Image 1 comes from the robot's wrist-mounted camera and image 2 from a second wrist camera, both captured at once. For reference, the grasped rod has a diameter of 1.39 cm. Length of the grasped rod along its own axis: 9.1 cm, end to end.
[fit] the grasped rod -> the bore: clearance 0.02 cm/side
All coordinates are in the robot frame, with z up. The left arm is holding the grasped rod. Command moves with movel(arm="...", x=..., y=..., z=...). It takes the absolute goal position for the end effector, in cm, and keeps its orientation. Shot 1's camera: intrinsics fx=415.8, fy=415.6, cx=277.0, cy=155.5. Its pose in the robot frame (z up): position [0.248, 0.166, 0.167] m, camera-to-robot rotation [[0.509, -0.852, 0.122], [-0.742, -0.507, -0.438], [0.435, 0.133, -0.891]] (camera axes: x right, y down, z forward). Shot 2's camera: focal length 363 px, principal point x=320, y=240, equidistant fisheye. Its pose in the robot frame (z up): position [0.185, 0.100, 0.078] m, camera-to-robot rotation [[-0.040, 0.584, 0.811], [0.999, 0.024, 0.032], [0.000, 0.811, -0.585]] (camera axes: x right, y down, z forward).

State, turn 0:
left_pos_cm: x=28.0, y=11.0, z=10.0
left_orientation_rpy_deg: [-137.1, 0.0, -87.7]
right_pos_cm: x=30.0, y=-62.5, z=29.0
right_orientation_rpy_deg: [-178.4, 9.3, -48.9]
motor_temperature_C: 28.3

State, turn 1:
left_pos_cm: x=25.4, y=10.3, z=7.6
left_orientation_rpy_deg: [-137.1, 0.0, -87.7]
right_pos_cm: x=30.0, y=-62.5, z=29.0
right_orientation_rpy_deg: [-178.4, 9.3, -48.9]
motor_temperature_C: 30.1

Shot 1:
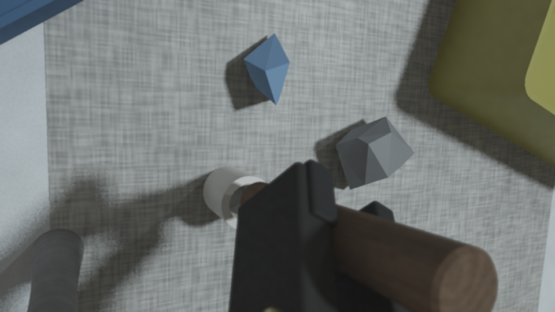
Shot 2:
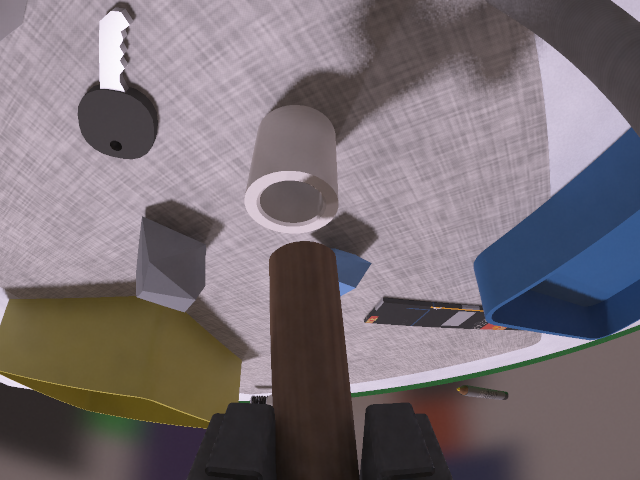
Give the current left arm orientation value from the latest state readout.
[-137.1, 0.0, -87.7]
